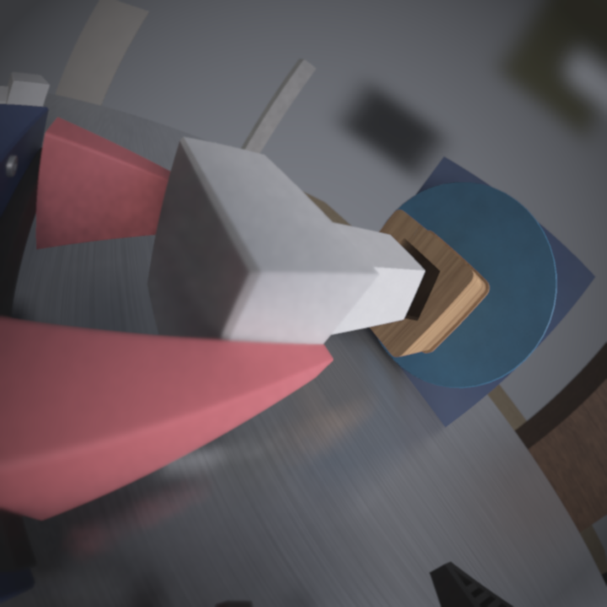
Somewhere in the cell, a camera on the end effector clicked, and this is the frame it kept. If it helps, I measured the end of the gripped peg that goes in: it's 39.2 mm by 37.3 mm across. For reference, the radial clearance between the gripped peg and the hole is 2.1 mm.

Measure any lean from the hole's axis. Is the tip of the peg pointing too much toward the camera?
Yes
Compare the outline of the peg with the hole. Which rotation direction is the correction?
Counterclockwise
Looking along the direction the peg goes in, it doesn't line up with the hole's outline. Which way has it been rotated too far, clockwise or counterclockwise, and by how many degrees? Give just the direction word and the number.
clockwise 3
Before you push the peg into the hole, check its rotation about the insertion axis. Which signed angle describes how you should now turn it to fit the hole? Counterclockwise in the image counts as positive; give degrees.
+3°
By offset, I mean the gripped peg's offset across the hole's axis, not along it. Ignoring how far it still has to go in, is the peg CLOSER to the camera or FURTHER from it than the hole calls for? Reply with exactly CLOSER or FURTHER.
CLOSER
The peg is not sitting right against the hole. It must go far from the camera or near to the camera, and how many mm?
Far from the camera, by 2.0 mm.
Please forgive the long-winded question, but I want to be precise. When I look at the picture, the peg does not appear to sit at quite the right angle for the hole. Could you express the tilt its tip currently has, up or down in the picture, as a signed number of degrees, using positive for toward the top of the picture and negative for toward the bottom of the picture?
+9°
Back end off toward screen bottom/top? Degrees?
Toward screen bottom, 9°
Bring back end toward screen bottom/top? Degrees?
Toward screen top, 9°
